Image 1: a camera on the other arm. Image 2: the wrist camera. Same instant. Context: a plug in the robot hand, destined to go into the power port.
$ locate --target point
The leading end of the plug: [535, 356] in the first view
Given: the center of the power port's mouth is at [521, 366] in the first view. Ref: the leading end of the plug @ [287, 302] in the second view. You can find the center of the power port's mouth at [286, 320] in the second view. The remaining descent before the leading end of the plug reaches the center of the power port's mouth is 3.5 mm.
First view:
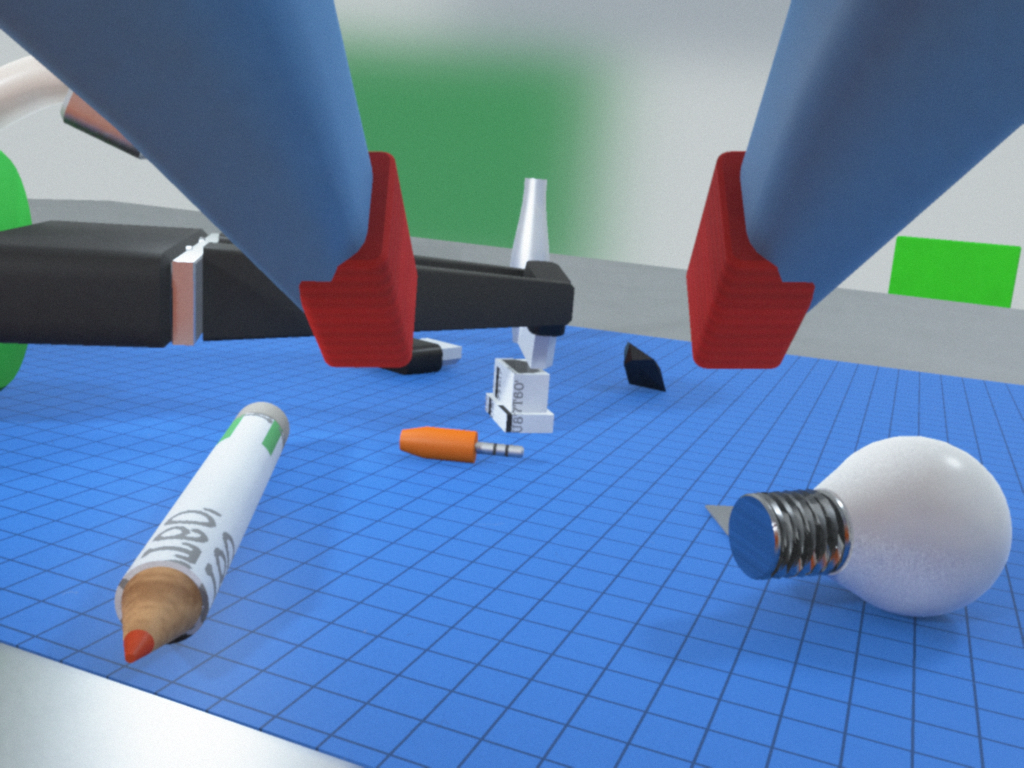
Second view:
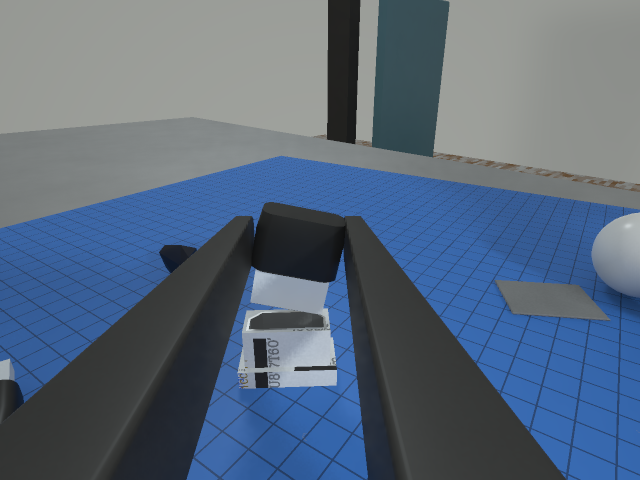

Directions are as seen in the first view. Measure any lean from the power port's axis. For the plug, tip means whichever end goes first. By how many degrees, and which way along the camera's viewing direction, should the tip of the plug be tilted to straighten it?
11° toward the camera
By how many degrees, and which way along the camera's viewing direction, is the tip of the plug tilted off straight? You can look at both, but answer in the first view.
11° away from the camera
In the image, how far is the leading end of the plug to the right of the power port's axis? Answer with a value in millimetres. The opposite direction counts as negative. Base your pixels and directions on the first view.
4.5
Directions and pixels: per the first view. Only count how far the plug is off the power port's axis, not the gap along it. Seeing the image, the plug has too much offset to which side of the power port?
The right
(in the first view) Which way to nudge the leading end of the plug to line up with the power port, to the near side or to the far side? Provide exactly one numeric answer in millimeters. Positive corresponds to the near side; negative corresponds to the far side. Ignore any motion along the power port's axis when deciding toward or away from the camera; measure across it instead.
1.3
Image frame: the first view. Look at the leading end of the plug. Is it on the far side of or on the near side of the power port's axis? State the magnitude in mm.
1.3 mm to the far side
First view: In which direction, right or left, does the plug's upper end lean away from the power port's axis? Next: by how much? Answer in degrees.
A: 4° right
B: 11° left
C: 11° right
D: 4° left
A
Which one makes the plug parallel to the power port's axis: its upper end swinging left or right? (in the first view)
left
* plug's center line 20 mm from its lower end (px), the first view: [543, 301]
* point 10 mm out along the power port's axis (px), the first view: [523, 337]
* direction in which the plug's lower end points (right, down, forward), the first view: [-0.13, 0.91, 0.39]
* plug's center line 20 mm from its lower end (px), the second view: [298, 245]
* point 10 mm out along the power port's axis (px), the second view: [285, 292]
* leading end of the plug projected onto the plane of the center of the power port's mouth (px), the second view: [287, 311]
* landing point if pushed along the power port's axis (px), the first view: [534, 366]
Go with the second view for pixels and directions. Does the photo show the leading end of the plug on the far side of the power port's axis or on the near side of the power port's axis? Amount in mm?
4.7 mm to the far side
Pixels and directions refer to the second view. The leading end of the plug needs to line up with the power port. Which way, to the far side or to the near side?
near side
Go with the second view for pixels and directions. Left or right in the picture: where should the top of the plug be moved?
Left
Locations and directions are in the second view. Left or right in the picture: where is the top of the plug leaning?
Right
